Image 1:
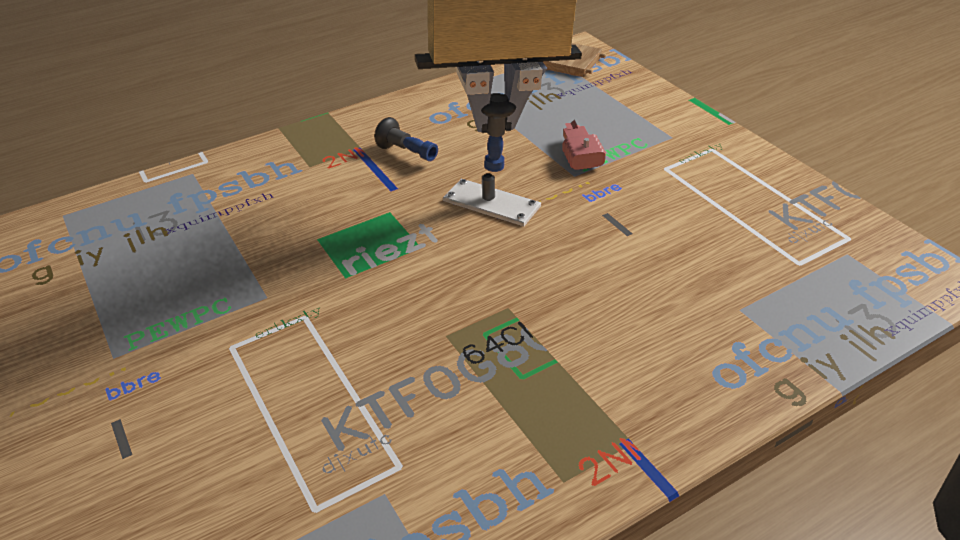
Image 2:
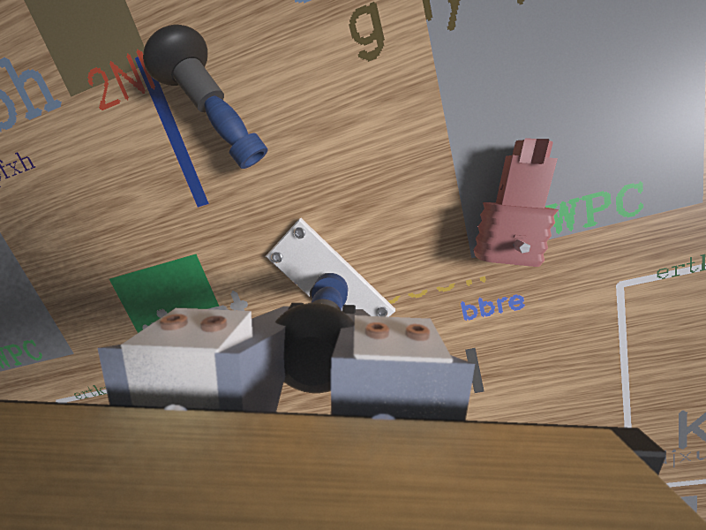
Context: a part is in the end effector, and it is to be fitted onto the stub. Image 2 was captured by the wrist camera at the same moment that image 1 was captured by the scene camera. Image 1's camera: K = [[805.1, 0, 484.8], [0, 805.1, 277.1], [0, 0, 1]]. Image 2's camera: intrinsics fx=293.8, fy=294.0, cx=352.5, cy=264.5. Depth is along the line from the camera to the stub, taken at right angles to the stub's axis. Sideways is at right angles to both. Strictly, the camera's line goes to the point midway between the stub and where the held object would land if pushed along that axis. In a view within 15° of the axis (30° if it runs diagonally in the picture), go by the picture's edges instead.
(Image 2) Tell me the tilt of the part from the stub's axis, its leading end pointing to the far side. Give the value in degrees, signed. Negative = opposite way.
+4

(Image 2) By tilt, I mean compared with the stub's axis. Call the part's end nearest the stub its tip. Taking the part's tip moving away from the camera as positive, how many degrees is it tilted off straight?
4°

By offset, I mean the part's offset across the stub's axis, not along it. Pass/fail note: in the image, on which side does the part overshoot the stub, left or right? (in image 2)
Right

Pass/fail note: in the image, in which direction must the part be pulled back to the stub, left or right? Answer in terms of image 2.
Left

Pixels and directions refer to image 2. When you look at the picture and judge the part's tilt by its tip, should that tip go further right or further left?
The tip should go further right.

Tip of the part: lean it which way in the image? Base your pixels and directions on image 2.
Right

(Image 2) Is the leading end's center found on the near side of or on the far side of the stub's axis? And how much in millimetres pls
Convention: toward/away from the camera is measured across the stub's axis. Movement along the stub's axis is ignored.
Near side, 8.1 mm
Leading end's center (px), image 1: [494, 166]
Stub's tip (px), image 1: [488, 175]
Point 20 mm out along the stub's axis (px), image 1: [487, 154]
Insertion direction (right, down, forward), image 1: [0.03, 0.74, 0.67]
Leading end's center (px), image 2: [331, 288]
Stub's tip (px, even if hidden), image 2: [319, 296]
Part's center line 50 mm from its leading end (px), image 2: [317, 340]
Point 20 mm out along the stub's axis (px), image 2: [309, 314]
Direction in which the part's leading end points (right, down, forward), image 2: [0.02, -0.26, 0.97]
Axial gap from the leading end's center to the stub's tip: 3.3 mm
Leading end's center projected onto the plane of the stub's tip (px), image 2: [332, 286]
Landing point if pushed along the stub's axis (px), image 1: [494, 170]
